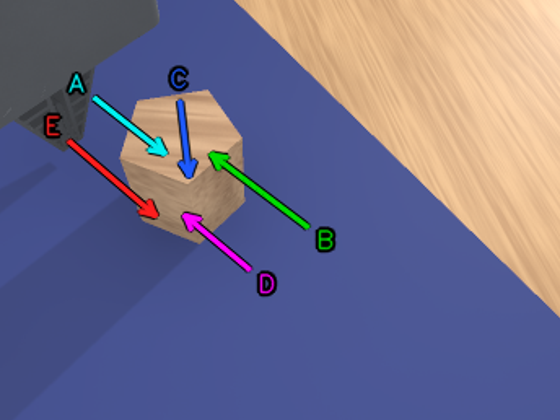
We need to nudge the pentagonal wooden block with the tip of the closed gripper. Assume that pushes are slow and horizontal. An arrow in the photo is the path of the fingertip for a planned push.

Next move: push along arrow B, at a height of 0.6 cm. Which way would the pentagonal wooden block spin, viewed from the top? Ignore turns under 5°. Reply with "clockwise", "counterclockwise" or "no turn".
counterclockwise

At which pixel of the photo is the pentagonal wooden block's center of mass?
(186, 167)

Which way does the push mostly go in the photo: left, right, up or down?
left

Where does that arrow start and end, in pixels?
From (306, 226) to (212, 154)
